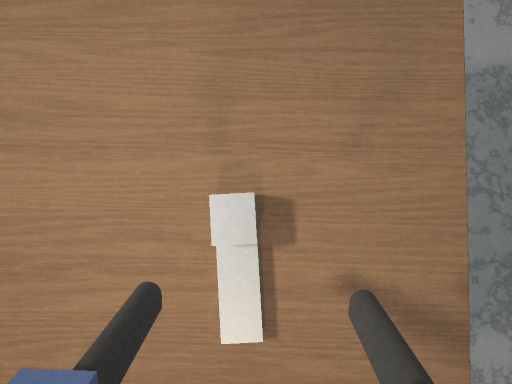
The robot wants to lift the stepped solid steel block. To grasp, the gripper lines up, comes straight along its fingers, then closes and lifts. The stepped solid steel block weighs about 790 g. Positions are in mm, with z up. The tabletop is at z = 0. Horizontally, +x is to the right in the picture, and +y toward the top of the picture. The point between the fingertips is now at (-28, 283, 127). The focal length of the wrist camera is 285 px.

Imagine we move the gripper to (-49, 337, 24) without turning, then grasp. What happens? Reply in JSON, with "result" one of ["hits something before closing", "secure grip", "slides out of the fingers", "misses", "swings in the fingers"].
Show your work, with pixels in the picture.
Open fingertips: (179, 194) and (284, 197)
Their height above the table: 24 mm
Way in: clear.
The fingers overlap it by 15 mm from their tips.
Width at the pads: 36 mm
Once gripped, the pads press on it head-on.
Weight: about 790 g
Center of mass: (237, 251)
That's more twist than the pads can resist.
Answer: {"result": "swings in the fingers"}

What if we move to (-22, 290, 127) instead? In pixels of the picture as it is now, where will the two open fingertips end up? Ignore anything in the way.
(174, 284) and (361, 291)

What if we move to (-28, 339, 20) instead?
(204, 192) and (308, 195)
